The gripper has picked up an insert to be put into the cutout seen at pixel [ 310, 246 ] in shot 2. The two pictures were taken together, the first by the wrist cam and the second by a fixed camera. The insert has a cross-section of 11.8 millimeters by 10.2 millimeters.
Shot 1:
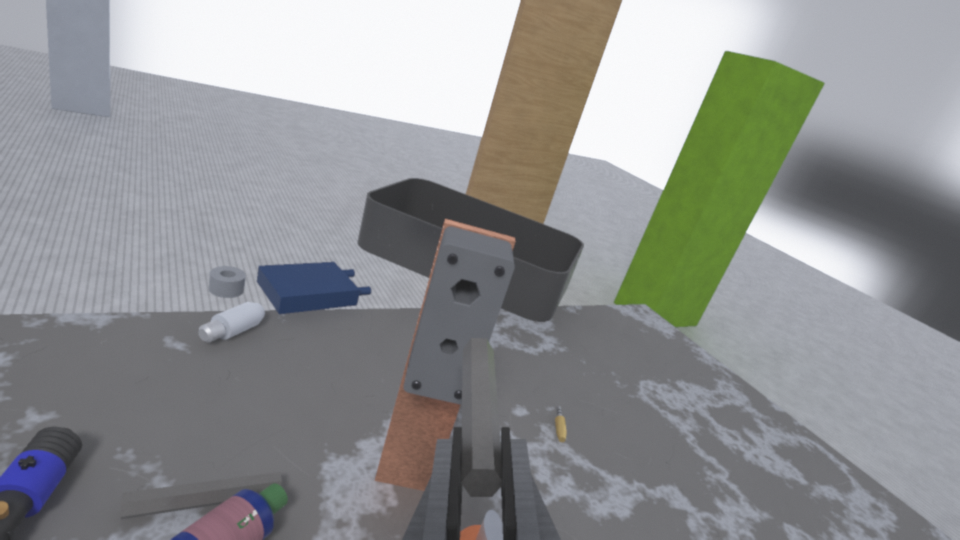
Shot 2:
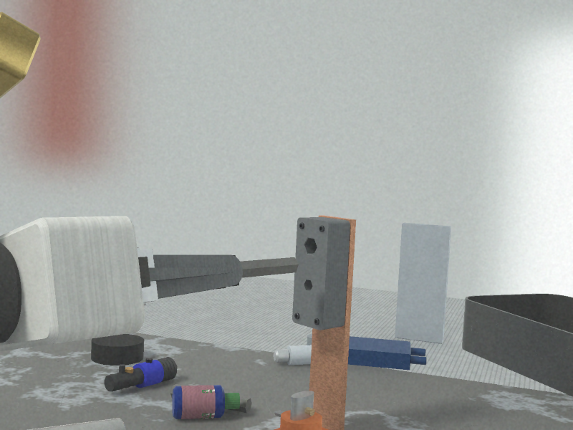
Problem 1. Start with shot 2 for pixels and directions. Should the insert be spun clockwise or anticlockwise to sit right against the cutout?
clockwise
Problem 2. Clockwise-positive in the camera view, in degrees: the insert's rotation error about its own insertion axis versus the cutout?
-13°
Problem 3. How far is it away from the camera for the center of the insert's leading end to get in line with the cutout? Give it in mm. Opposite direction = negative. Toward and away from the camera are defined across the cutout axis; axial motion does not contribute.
+6
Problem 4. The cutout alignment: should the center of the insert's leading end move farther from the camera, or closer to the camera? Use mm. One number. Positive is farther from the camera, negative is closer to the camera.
+6
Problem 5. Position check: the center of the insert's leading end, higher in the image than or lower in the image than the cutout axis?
Lower
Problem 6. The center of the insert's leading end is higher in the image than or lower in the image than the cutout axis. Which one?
Lower
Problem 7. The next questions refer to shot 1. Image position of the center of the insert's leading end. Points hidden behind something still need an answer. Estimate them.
[478, 349]
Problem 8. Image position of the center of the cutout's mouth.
[465, 292]
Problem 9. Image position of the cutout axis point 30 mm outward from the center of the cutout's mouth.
[463, 329]
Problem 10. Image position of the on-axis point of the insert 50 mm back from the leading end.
[481, 440]
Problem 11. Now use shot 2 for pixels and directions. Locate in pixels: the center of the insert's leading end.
[292, 265]
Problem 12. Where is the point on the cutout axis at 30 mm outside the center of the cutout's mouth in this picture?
[278, 248]
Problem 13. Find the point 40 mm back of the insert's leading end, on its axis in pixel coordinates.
[246, 269]
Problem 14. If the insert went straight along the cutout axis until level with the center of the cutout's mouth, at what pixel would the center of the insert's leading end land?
[318, 262]
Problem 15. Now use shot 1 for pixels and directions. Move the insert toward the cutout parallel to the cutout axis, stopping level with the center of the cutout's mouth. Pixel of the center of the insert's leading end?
[478, 318]
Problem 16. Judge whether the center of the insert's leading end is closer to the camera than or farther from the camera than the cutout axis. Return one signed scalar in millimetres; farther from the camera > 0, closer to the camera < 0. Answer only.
+12
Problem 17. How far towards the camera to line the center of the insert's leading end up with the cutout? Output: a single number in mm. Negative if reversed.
+12
